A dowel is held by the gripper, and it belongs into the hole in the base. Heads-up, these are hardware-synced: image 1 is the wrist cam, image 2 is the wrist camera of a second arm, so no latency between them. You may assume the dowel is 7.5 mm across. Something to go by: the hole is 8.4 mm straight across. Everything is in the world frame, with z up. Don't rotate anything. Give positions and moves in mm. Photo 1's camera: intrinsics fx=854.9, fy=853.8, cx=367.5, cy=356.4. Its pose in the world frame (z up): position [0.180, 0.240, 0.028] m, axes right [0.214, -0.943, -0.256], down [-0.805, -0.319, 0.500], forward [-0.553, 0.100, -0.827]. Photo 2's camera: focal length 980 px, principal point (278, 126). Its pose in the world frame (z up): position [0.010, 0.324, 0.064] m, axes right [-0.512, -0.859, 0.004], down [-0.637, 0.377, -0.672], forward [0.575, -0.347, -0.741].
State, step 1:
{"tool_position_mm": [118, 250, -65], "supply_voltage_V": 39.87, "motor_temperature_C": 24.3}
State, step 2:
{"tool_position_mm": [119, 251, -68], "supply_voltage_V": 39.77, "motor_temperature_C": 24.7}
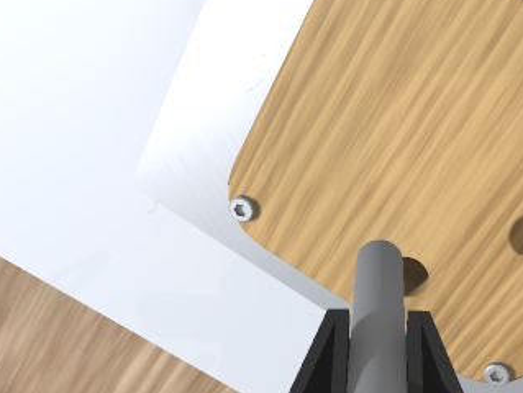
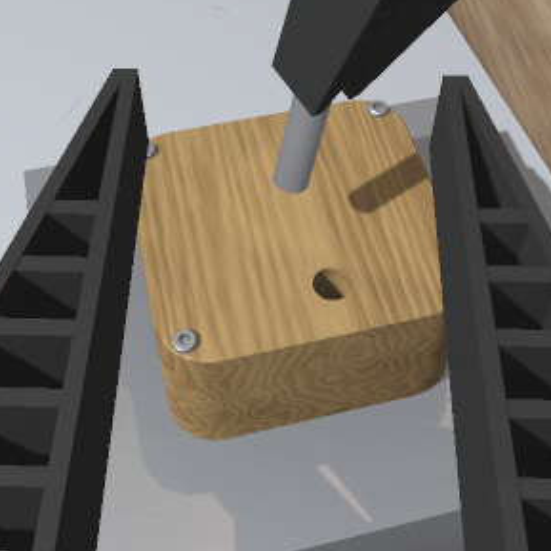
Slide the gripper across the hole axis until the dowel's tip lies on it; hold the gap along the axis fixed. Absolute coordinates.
[106, 248, -68]

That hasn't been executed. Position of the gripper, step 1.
[118, 250, -65]
